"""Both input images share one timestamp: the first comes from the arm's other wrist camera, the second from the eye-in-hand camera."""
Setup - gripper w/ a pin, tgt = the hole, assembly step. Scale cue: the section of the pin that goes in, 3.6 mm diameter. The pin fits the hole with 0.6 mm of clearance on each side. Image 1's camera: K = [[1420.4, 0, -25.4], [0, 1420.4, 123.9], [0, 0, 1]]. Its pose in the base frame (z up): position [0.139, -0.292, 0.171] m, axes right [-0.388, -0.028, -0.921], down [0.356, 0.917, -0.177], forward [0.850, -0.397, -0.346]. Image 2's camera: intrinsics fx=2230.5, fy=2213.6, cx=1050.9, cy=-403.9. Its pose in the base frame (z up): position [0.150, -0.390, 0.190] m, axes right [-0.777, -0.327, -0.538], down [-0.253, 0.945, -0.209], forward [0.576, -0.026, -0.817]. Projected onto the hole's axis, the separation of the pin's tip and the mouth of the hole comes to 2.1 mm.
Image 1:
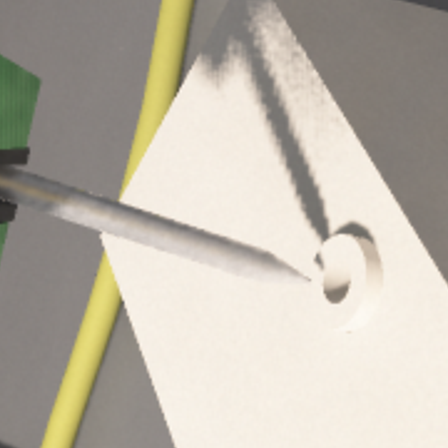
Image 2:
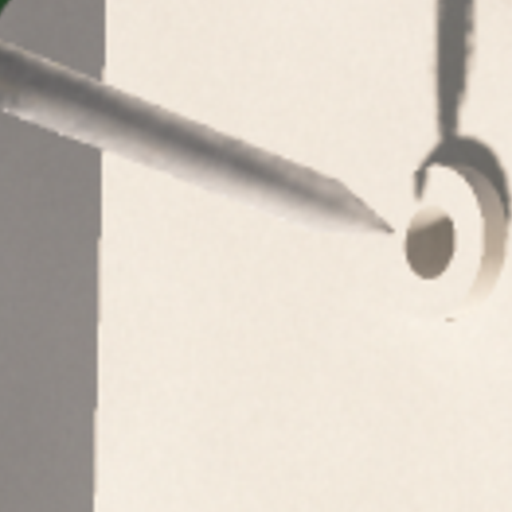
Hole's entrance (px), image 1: (336, 281)
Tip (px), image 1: (310, 282)
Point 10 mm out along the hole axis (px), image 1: (256, 268)
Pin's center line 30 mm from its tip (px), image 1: (46, 195)
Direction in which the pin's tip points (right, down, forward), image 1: [0.95, 0.31, 0.01]
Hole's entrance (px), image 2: (430, 242)
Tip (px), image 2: (391, 232)
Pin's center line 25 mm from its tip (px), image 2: (64, 100)
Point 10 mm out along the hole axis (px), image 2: (310, 246)
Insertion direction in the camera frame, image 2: [0.54, 0.21, 0.82]
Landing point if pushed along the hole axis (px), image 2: (415, 231)
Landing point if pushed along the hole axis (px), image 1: (327, 284)
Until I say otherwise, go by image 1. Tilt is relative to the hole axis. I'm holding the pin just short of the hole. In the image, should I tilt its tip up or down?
Up
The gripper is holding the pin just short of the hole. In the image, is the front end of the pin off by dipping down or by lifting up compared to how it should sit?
down
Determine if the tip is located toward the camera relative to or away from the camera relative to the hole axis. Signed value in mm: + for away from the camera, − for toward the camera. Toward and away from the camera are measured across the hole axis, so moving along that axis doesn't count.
2
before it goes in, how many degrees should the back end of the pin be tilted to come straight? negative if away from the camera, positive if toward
+19°
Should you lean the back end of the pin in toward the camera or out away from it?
toward
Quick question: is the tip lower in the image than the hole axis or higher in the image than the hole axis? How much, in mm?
Lower, 1 mm
